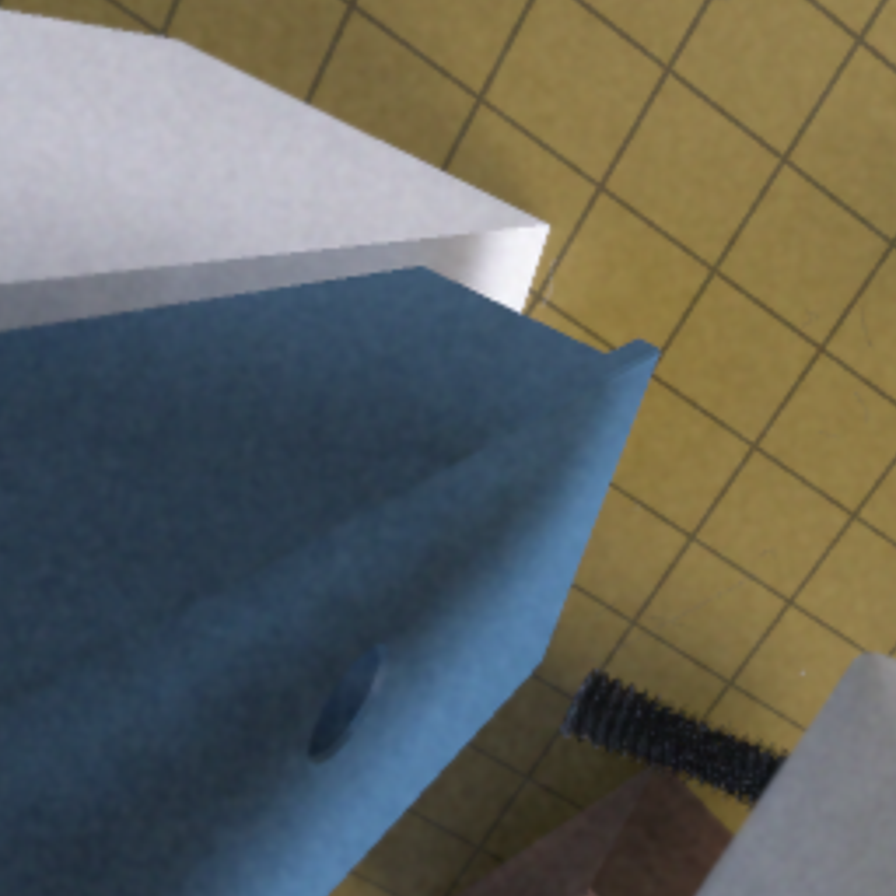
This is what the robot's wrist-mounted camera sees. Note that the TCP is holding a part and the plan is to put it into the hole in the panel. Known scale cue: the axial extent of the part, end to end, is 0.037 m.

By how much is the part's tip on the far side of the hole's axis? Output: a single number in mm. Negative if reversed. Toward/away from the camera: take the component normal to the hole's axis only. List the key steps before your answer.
Tip at (578, 700), hole at (351, 703)
Gap along the axis ≈ 11.2 mm
Pushed straight in, it lands at (437, 642)
Its miss has a component of 45.1 px farther from the camera
Scale that way ≈ 4.19 px/mm
Offset = 45.1 / 4.19 = 10.8 mm
Final answer: 10.8

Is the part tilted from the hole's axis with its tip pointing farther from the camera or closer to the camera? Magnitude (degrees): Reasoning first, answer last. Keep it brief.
If it were straight, the part would be seen about 83° from end-on
It's seen about 83° from end-on
Its rear end leans 83 - 83 = 0°
Final answer: 0°

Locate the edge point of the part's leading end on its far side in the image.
(582, 703)

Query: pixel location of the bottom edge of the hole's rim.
(319, 758)

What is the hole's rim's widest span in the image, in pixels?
125

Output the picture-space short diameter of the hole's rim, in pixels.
37

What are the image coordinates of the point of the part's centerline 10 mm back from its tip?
(698, 750)

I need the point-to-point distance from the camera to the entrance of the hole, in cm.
7.9 cm
